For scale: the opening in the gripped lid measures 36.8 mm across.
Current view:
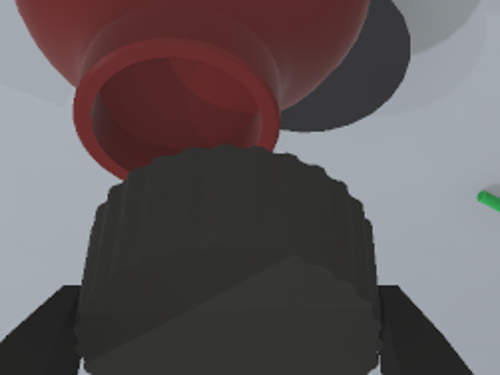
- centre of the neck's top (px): (176,125)
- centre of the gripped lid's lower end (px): (232,247)
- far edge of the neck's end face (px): (173,194)
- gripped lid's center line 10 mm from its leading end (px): (230,299)
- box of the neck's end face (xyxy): [76, 45, 275, 194]
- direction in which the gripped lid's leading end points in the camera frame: [0.00, -0.70, 0.71]
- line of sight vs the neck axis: 41.8°
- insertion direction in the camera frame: [0.00, -0.70, 0.71]
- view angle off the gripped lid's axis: 48.6°
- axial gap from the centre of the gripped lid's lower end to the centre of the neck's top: 27.9 mm
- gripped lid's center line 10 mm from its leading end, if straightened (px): (230,299)
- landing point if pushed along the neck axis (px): (237,125)
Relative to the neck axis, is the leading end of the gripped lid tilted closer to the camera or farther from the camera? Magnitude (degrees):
0.1° farther
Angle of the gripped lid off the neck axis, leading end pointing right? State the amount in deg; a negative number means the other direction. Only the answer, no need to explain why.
0.0
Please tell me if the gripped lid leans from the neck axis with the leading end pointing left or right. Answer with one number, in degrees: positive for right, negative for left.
0.0
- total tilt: 0.1°
